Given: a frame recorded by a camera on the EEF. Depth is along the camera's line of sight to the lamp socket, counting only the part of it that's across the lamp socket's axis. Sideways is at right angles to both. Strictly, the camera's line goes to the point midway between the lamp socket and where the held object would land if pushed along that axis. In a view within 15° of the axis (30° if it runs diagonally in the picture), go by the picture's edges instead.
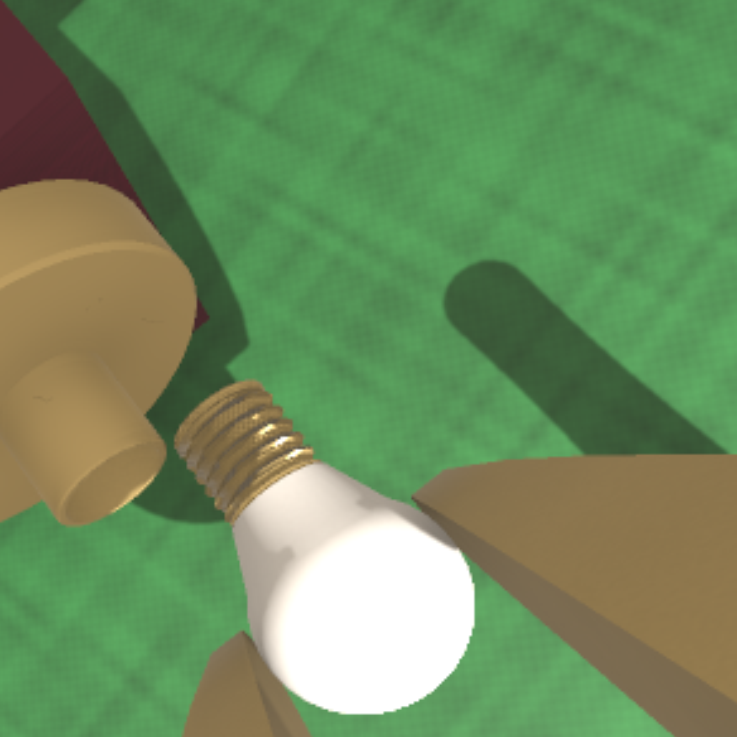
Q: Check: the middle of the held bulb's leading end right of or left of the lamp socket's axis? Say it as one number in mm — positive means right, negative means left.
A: +19.3

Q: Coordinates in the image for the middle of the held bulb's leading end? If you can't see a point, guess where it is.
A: (217, 415)

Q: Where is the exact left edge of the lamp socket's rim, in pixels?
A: (68, 519)

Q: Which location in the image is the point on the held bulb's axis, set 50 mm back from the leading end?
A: (416, 683)

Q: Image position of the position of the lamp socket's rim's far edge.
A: (128, 499)

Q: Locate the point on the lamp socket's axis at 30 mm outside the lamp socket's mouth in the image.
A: (224, 637)

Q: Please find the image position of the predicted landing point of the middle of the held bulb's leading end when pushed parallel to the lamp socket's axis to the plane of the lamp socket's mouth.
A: (212, 409)

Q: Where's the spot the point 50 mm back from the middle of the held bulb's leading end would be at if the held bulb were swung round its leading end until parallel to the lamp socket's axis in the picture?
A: (424, 677)
